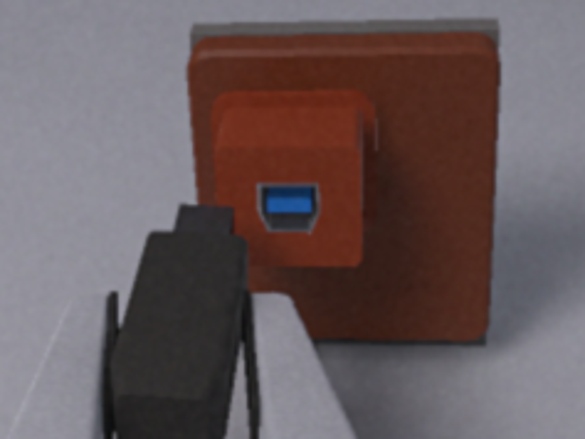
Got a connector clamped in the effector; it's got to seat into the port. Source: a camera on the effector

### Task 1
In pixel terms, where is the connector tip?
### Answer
[207, 225]
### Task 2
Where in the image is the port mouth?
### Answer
[288, 208]
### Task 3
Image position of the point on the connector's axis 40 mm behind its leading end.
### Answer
[171, 390]
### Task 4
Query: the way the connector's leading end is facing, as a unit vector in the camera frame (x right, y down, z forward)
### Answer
[0.11, -0.52, 0.85]
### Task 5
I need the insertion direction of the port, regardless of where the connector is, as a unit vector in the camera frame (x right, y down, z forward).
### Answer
[0.12, -0.52, 0.84]
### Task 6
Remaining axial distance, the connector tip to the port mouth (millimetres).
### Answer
6.2 mm
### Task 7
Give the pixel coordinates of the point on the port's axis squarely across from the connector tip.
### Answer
[286, 229]
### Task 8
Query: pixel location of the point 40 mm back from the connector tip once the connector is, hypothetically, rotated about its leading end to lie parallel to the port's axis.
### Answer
[169, 392]
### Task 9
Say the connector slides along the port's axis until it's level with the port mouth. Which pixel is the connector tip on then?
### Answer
[211, 204]
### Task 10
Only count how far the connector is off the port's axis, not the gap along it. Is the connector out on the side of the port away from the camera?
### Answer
Yes
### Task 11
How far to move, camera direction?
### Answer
1.8 mm toward the camera.
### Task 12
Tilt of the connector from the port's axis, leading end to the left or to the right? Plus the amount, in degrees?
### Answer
Left, 0.3°
